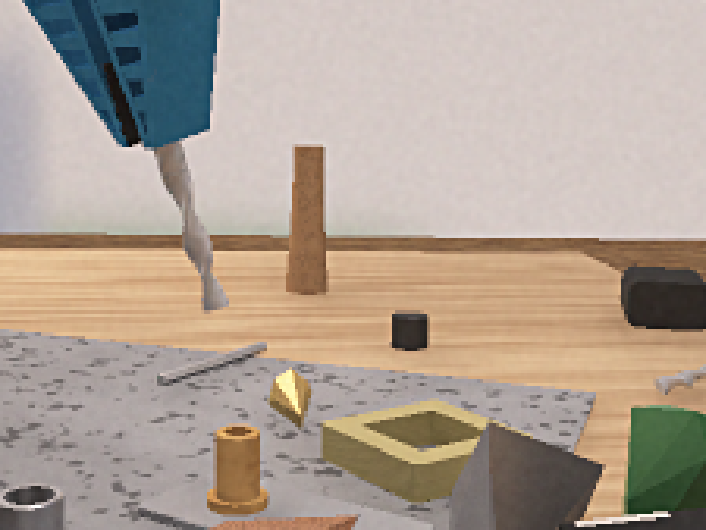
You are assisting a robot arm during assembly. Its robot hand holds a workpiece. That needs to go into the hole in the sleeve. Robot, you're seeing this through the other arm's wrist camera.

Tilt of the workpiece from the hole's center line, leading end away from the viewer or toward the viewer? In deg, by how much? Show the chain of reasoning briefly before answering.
If it were straight, the workpiece would be seen about 78° from end-on
It's seen about 71° from end-on
Its rear end leans 78 - 71 = 7° toward the viewer, so its leading end points away from the viewer
=> 7° away

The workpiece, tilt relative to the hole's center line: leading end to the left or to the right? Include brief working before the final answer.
Leading end at [216, 308]
30 mm back along its center line: [183, 200]
If it were straight, that would be at [217, 193]
The difference has a component of 33.0 px to the left
At about 4.01 px/mm, that's 33.0 / 4.01 = 8.2 mm
Its rear end leans asin(8.2 / 30) = 16° that way, so its leading end points to the right
=> right

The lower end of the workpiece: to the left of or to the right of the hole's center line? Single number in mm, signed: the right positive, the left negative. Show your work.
Leading end at [216, 308], hole at [237, 431]
Gap along the axis ≈ 33.2 mm
Pushed straight in, it lands at [216, 429]
Its miss has a component of 21.8 px to the left
Scale that way ≈ 3.8 px/mm
Offset = 21.8 / 3.8 = 5.7 mm
=> -5.7
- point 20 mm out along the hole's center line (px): [238, 358]
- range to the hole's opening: 31.3 cm
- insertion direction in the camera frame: [-0.04, 0.98, 0.21]
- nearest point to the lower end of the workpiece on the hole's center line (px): [238, 309]
